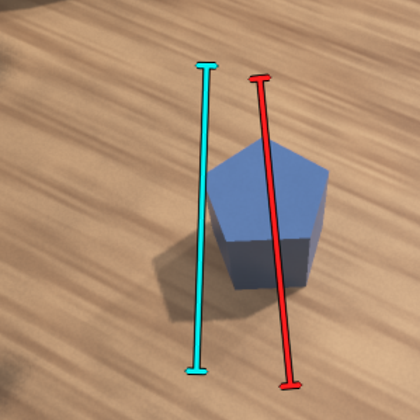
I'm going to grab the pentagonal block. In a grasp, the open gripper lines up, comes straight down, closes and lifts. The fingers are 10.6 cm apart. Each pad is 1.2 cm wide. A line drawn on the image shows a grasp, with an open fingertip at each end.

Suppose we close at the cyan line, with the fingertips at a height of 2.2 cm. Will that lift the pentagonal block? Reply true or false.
false
